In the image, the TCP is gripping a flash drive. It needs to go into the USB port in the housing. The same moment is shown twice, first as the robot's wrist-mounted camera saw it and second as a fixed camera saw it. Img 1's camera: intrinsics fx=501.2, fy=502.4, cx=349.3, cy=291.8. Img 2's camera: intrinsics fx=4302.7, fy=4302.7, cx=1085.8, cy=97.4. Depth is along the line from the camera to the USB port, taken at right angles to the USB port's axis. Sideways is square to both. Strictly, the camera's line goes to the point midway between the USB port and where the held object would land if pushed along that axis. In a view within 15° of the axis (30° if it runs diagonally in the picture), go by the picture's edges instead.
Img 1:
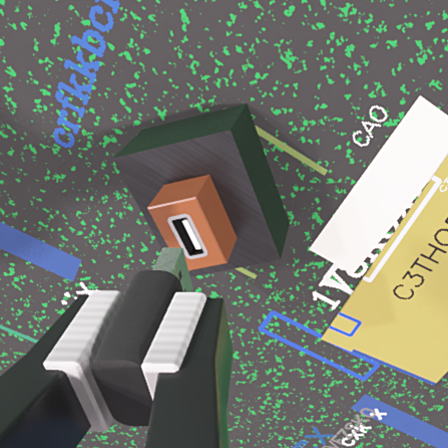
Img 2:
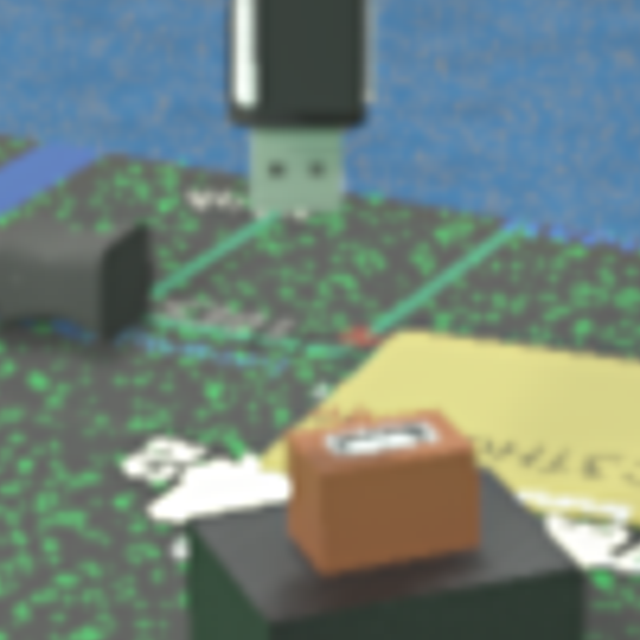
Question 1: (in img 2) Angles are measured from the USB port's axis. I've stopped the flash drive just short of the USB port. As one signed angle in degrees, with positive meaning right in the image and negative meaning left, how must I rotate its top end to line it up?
-3°

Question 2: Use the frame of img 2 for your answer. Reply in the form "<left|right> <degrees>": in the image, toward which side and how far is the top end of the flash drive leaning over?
right 3

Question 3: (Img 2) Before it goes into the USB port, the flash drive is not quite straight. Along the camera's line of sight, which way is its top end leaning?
Away from the camera

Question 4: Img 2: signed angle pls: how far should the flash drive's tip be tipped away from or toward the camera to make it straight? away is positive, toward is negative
+3°

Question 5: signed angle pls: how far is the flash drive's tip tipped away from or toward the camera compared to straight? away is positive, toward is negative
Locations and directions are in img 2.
-3°

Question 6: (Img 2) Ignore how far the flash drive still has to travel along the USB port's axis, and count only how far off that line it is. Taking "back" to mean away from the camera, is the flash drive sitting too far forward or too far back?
too far back

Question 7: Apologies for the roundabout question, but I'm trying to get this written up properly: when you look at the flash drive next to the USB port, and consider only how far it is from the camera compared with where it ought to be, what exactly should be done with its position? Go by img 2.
Move it closer to the camera

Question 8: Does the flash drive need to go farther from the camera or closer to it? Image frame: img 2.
Closer to the camera, by 7.8 mm.

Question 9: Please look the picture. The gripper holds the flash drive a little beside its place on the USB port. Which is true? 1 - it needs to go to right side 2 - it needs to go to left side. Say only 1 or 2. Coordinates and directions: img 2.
1
